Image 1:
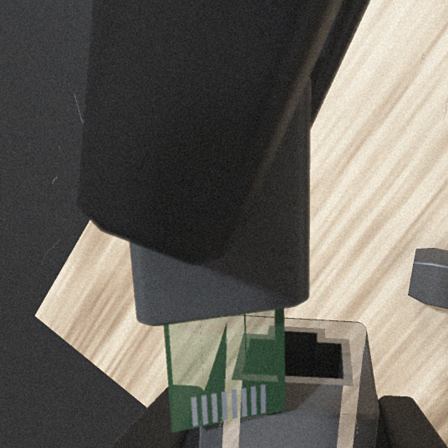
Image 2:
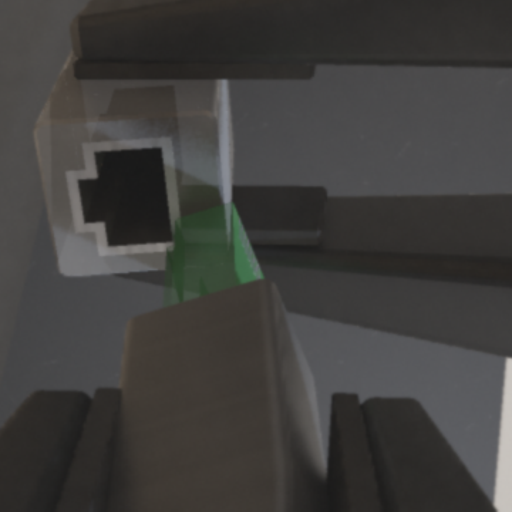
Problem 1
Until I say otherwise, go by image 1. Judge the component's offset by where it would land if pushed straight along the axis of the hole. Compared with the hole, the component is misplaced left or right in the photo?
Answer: Left
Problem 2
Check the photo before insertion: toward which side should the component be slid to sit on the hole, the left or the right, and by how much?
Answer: The right, 7.6 mm
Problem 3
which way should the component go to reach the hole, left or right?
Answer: right
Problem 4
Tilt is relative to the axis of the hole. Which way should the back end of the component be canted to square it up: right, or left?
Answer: It should be canted right.
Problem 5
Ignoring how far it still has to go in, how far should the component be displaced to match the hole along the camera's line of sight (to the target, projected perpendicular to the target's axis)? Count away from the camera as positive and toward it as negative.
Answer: +8.5 mm
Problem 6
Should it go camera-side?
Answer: No.
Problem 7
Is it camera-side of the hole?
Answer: Yes.
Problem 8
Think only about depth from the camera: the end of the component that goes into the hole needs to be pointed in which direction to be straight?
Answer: Toward the camera
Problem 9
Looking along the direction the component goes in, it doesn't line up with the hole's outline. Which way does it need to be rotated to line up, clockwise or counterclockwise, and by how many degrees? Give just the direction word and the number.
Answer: clockwise 14.0
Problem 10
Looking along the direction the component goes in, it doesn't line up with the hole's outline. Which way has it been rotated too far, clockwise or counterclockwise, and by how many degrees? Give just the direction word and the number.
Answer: counterclockwise 14.0
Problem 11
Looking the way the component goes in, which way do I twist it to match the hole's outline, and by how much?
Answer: Clockwise, 14.0°
